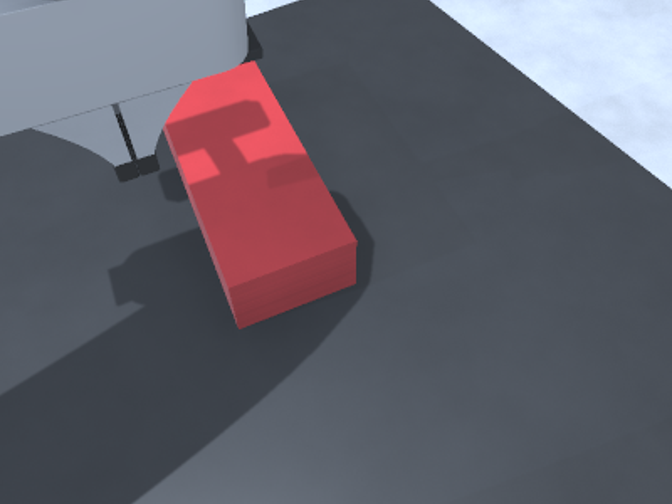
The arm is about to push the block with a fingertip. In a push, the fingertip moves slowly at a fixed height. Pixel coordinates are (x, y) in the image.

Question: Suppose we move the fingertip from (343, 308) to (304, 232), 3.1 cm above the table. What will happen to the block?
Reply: It slides along with almost no turn.
